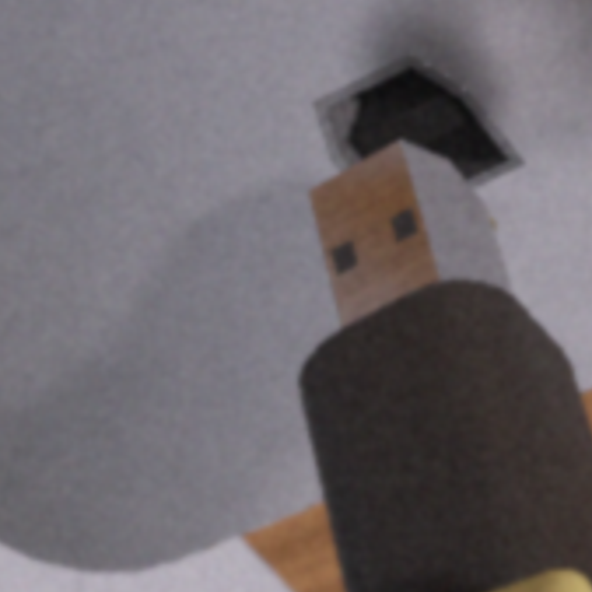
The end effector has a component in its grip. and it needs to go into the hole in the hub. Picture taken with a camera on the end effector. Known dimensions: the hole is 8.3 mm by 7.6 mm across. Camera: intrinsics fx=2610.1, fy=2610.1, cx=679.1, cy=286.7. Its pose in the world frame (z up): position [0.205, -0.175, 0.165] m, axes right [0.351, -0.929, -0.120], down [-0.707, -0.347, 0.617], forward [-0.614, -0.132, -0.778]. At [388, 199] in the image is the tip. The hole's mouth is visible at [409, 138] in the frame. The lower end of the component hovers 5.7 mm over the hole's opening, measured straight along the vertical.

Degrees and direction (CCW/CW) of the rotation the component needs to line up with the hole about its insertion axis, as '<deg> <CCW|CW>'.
6.6 CCW
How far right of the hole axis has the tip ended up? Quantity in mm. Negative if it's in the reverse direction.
0
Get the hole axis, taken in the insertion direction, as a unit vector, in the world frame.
[0.00, 0.00, -1.00]
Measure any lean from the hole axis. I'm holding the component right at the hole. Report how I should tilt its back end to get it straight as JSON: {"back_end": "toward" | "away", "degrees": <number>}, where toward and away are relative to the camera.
{"back_end": "toward", "degrees": 3.2}
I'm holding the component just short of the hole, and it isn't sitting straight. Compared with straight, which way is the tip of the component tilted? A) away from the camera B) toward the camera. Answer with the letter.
B
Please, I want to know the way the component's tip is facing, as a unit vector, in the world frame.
[0.04, 0.42, -0.91]
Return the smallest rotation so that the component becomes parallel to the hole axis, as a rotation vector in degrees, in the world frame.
[-25, 2, 0]
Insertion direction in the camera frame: [0.12, -0.62, 0.78]
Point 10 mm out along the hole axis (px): [370, 249]
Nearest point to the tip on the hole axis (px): [387, 199]
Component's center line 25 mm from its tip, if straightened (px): [274, 524]
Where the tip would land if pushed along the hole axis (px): [409, 137]
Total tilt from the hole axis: 24.8°
